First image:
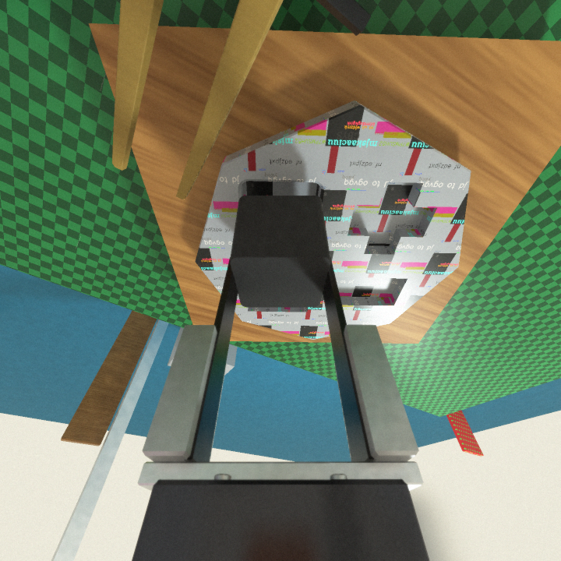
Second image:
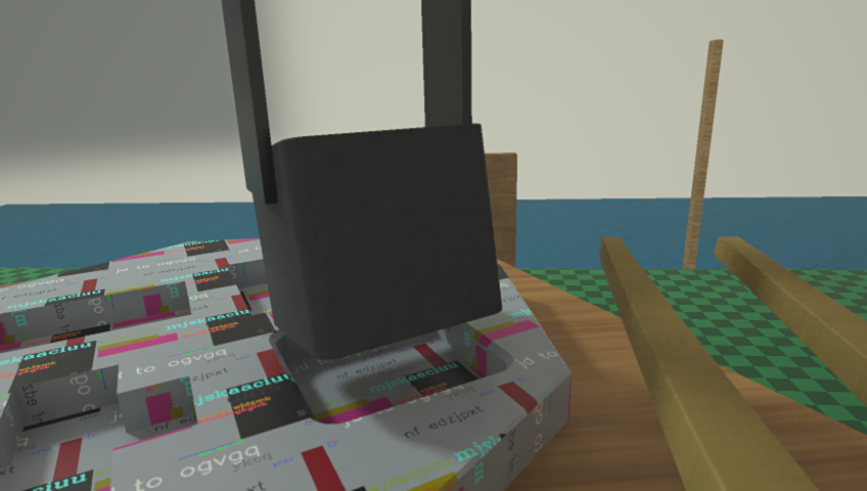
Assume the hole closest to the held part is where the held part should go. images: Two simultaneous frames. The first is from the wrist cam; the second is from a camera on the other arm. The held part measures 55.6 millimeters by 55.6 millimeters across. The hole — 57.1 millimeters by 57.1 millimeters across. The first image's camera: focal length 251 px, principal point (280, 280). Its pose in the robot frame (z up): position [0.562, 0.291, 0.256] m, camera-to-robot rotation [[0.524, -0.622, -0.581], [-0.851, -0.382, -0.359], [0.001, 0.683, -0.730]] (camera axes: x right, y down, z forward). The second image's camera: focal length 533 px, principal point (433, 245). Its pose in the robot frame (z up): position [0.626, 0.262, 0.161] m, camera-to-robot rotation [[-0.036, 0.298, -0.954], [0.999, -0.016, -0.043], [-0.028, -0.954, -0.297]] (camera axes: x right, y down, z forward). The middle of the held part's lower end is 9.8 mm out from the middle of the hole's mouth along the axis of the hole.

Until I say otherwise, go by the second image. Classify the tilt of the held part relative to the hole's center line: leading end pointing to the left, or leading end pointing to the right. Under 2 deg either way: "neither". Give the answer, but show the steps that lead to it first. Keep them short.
Leading end at (382, 317)
50 mm back along its center line: (358, 152)
If it were straight, that would be at (372, 152)
The difference has a component of 14.0 px to the left
At about 3.52 px/mm, that's 14.0 / 3.52 = 4.0 mm
Its back end leans asin(4.0 / 50) = 5° that way, so its leading end points to the right
So: Right

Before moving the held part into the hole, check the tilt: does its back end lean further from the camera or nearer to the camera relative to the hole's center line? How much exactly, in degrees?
11 deg further

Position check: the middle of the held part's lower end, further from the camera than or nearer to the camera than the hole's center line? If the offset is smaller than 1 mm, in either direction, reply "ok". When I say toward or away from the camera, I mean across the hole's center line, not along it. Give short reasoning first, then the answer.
The second image: leading end at (382, 317), hole at (384, 346)
The first image: leading end at (280, 227), hole at (280, 219)
Let g be the gap along the axis, d the offset away from the second image's camera, and s the offset to the right in the second image
s ≈ -0.2 mm
In the second image it looks 8.9 mm out along the axis: 0.88 g + 0.47 d = 8.9
In the first image it looks 5.3 mm out along the axis: 0.49 g + 0.8 d - 0.34 s = 5.3
Solving: g = 9.8 mm, d = 0.5 mm
So: ok
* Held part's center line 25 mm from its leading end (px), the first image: (280, 252)
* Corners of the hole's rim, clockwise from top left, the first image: (240, 181), (322, 183), (312, 250), (245, 249)
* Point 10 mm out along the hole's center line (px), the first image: (280, 226)
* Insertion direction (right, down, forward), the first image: [0.00, -0.68, 0.73]
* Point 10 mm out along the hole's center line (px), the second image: (382, 317)
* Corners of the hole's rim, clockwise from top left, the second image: (271, 332), (424, 297), (515, 363), (321, 424)
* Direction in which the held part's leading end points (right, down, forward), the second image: [0.13, 0.98, 0.12]
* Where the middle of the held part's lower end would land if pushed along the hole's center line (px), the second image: (383, 346)
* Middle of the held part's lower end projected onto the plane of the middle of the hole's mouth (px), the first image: (280, 220)
